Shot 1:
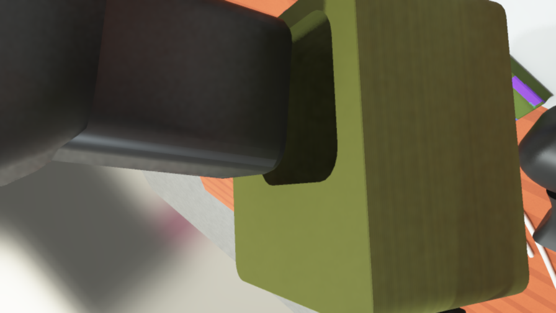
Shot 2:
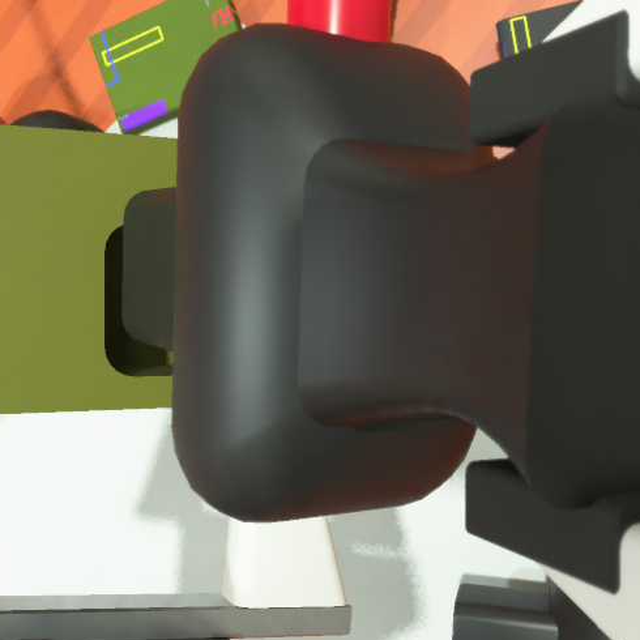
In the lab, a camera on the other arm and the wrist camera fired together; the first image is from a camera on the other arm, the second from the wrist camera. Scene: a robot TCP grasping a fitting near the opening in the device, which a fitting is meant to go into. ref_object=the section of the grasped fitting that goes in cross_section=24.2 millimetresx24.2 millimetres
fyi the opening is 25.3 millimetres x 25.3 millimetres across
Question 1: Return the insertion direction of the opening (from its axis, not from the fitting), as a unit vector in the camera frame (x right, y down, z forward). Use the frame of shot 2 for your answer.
[-0.39, -0.03, 0.92]

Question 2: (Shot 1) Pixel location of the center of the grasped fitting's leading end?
[253, 106]

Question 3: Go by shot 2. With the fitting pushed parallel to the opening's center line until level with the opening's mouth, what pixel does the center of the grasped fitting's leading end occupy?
[186, 268]

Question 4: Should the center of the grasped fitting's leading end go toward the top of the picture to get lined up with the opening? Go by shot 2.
No

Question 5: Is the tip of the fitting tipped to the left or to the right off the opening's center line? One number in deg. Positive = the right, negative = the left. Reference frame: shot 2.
-7

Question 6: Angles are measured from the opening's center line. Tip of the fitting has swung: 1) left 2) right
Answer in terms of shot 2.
1

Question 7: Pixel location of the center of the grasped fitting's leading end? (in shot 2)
[192, 268]

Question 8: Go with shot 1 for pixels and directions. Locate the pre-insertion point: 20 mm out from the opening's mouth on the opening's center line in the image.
[166, 98]

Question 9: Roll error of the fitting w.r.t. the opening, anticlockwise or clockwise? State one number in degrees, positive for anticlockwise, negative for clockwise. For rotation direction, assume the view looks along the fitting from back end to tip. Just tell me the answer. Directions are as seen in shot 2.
0

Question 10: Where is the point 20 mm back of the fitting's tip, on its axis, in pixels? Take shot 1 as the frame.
[131, 81]

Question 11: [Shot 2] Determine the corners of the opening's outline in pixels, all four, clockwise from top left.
[104, 221], [253, 227], [252, 373], [104, 377]

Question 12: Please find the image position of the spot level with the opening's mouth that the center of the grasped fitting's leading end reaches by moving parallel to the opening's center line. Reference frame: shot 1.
[275, 107]

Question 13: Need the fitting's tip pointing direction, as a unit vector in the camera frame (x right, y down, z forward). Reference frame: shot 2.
[-0.50, -0.09, 0.86]

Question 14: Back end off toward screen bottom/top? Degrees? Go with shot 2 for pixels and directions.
Toward screen bottom, 3°

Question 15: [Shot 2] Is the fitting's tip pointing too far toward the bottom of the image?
No

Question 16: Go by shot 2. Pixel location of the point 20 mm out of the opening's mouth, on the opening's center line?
[215, 300]

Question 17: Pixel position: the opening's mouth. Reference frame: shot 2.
[181, 300]

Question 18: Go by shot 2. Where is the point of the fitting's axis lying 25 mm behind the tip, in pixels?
[259, 273]

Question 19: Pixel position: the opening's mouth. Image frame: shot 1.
[290, 106]
